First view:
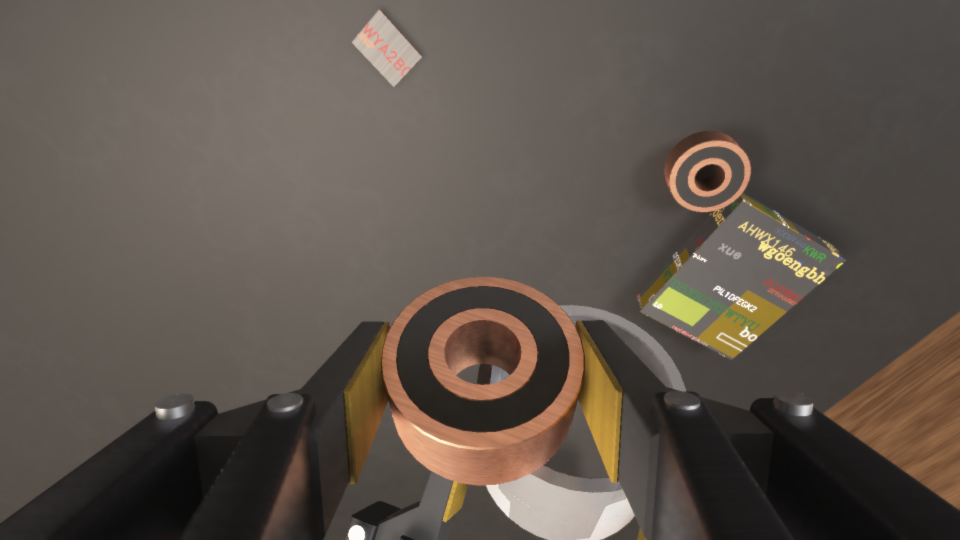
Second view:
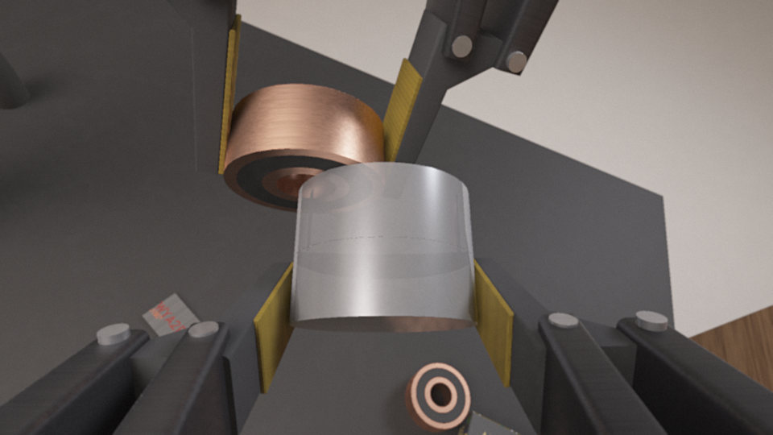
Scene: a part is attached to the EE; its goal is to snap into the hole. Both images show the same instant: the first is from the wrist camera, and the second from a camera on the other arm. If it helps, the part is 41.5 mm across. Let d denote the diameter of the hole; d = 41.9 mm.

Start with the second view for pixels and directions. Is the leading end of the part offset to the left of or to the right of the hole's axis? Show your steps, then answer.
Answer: Leading end at x=306, y=186, hole at x=383, y=200
Gap along the axis ≈ 0.2 mm
Pushed straight in, it lands at x=306, y=187
Its miss has a component of 77.5 px left
Scale that way ≈ 3.63 px/mm
Offset = 77.5 / 3.63 = 21.3 mm
Answer: left
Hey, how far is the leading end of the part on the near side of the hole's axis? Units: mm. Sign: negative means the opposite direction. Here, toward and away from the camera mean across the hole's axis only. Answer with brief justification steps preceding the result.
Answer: The second view: leading end at x=306, y=186, hole at x=383, y=200
The first view: leading end at x=483, y=393, hole at x=580, y=385
Let g be the gap along the axis, d the offset away from the second view's camera, and s the offset to the right in the second view
s ≈ -21.4 mm
In the second view it looks 3.7 mm out along the axis: 0.93 g - 0.37 d - 0.04 s = 3.7
In the first view it looks -8.0 mm out along the axis: 0.53 g + 0.84 d + 0.09 s = -8.0
Solving: g = 0.1 mm, d = -7.3 mm
Answer: 7.3
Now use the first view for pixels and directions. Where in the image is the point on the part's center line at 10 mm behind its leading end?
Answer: x=482, y=369
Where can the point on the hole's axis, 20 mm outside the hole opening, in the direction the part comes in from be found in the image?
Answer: x=594, y=334
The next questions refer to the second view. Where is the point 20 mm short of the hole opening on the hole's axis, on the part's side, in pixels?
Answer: x=383, y=139
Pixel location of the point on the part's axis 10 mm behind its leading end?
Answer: x=308, y=153
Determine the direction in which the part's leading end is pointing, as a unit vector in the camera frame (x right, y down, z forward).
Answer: [0.00, 0.94, -0.34]
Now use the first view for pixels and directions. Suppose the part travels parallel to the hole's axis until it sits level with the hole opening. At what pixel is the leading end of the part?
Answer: x=483, y=393
